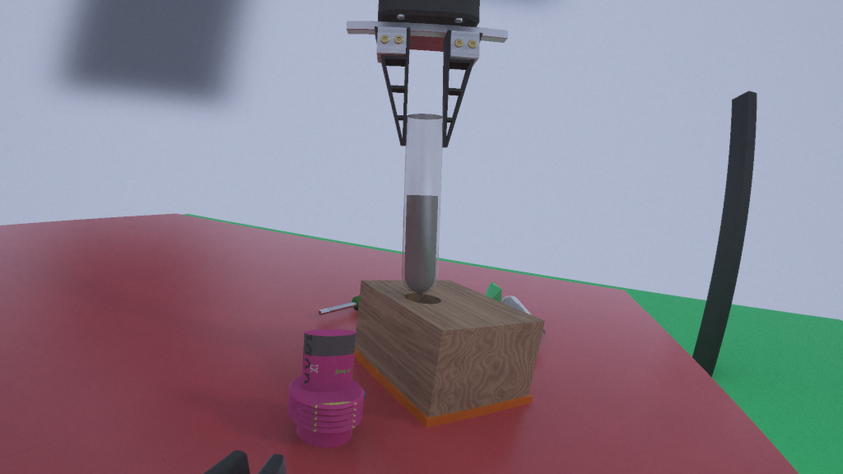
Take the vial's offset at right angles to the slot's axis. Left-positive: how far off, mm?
2.5 mm

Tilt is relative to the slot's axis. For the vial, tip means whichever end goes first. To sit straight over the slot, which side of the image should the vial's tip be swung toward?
Left
